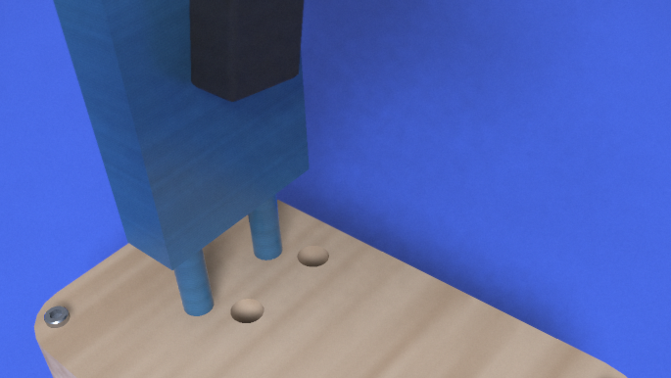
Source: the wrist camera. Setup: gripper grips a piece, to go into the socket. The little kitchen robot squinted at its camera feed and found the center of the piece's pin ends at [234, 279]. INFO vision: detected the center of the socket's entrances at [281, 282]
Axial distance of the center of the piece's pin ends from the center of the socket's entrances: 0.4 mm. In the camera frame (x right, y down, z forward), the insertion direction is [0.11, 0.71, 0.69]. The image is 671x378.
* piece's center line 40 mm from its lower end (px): [196, 65]
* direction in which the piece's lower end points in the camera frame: [0.14, 0.72, 0.68]
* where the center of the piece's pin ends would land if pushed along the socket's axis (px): [235, 280]
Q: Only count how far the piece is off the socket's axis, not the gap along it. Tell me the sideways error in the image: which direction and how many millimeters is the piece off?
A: Left, 7.9 mm
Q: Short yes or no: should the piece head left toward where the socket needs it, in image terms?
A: No
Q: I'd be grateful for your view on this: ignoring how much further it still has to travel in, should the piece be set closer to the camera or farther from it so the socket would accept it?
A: closer
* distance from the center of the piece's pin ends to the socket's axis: 8.0 mm
